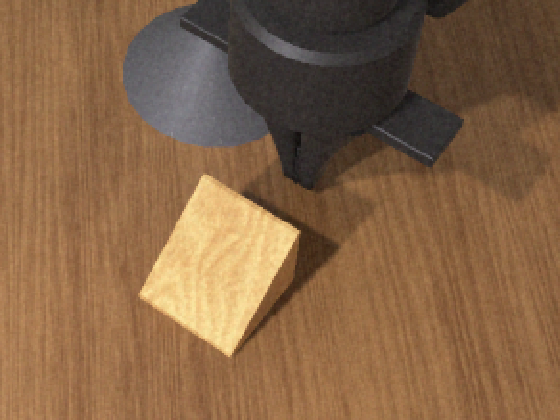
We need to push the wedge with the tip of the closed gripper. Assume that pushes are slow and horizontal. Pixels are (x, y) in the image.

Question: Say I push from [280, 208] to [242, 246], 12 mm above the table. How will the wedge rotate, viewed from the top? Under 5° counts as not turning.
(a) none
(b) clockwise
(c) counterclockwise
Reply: a
